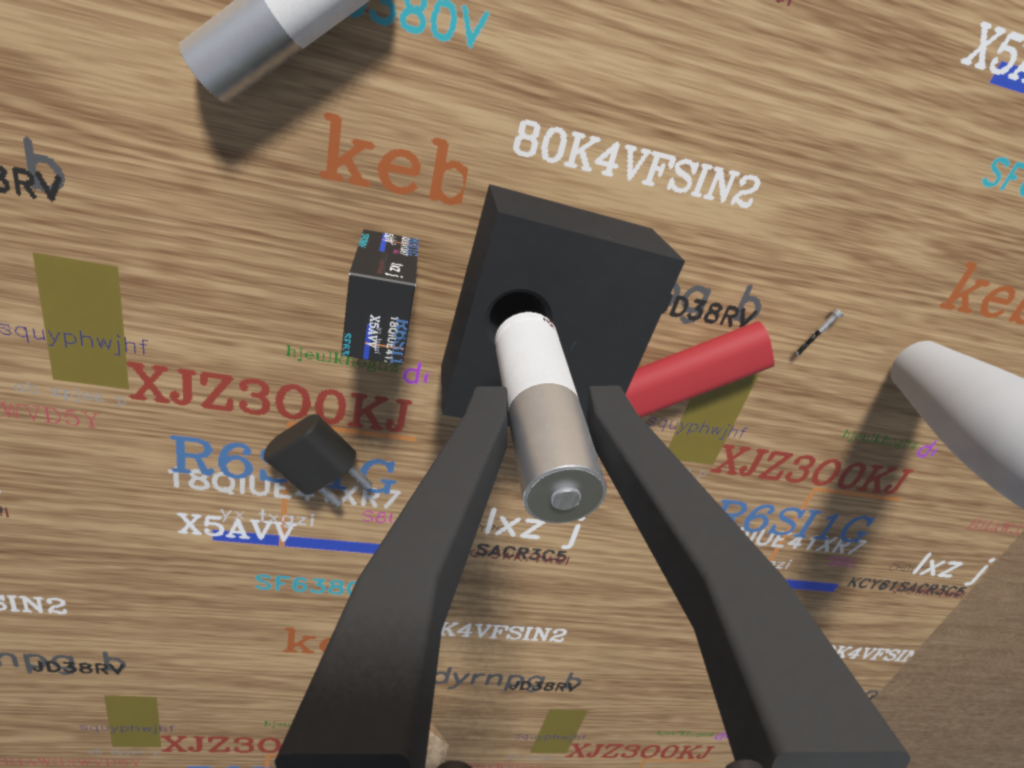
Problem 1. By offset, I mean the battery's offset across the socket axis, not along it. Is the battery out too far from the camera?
No
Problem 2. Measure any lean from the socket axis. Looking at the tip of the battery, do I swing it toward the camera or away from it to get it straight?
Away
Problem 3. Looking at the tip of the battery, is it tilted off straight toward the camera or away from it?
Toward
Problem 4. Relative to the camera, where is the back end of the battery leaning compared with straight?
Away from the camera
